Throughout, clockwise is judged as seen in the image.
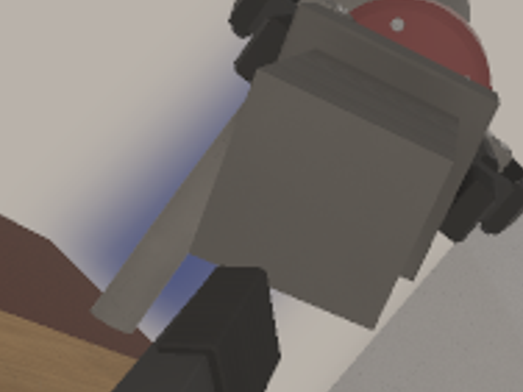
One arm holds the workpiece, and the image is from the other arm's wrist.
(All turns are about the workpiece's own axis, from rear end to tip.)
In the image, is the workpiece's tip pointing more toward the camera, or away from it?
Toward

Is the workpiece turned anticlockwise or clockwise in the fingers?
Anticlockwise

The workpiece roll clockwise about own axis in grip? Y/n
No
